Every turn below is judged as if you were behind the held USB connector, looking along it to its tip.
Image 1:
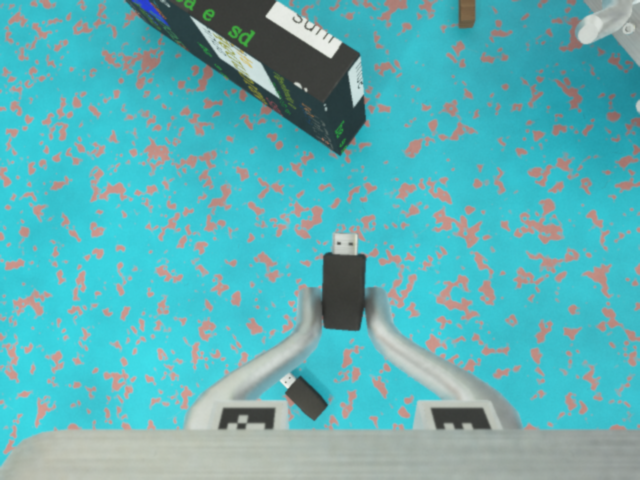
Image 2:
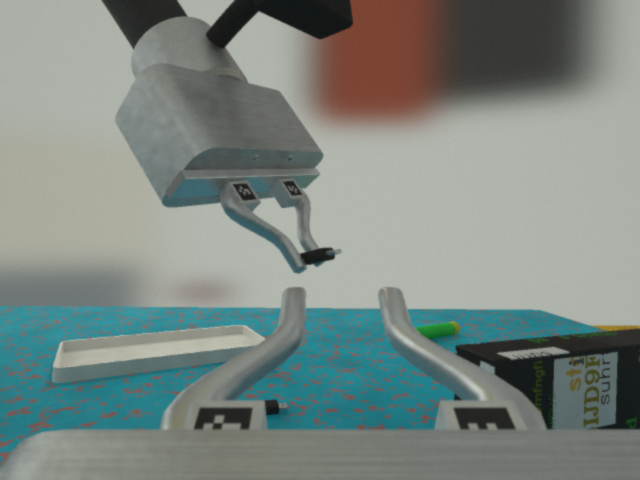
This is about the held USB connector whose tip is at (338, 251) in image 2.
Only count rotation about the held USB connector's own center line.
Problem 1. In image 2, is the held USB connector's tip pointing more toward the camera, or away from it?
Toward

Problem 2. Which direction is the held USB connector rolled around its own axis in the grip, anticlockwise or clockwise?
Anticlockwise
